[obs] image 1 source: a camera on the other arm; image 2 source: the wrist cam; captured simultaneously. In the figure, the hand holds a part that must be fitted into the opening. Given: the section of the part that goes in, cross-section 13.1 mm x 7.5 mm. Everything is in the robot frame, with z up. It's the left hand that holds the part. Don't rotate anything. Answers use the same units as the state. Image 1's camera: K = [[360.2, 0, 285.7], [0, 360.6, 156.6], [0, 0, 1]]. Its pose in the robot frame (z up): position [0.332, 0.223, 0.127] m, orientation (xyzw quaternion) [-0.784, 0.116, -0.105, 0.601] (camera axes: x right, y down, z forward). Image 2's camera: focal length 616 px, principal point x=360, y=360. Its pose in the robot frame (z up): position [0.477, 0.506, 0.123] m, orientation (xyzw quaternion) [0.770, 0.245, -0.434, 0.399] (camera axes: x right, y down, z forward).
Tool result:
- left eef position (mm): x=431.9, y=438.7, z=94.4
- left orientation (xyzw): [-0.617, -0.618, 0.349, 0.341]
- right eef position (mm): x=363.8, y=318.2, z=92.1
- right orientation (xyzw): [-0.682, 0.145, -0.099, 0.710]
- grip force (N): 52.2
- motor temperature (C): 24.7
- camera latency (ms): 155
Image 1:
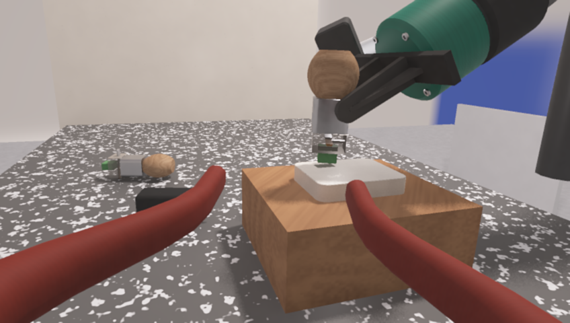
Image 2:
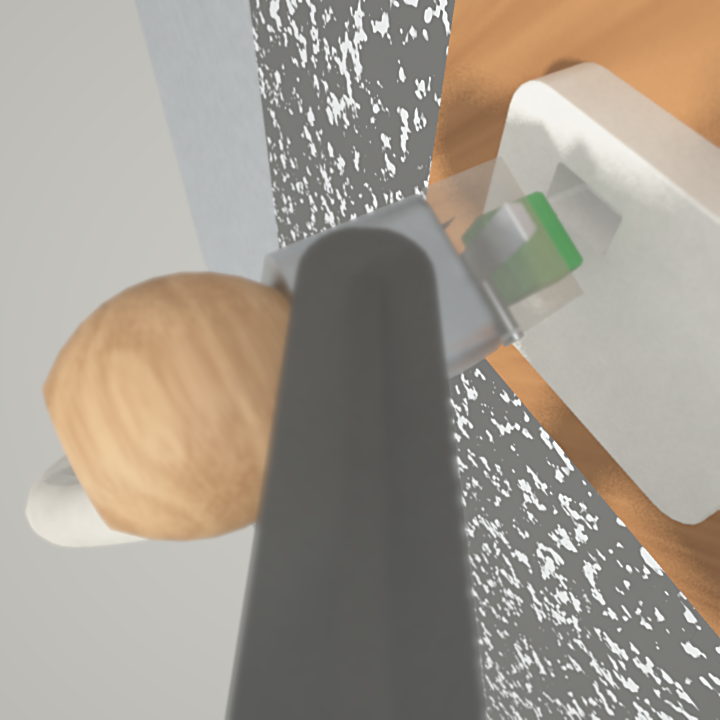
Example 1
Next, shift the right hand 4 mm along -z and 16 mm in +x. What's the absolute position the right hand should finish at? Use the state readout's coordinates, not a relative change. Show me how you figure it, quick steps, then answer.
Now at x=363.8, y=318.2, z=92.1
Move by x=16.0, y=0.0, z=-4.0
x: 363.8 + 16.0 = 379.8
y: 318.2 + 0.0 = 318.2
z: 92.1 - 4.0 = 88.1
Answer: x=379.8, y=318.2, z=88.1
